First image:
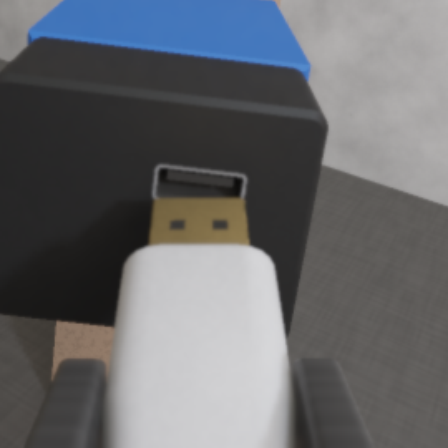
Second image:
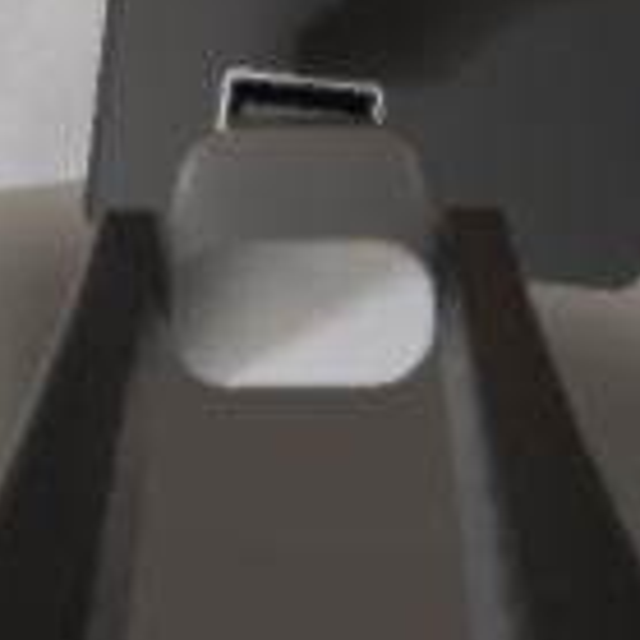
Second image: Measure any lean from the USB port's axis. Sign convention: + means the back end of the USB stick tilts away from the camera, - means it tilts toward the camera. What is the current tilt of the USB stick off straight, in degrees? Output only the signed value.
-8

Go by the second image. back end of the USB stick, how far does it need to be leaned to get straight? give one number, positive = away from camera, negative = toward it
+8°

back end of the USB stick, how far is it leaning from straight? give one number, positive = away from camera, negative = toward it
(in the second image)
-8°

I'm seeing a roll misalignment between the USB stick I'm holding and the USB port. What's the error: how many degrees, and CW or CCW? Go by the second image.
7° CCW

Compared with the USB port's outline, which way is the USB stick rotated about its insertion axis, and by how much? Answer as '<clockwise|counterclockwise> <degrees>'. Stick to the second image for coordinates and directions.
counterclockwise 7
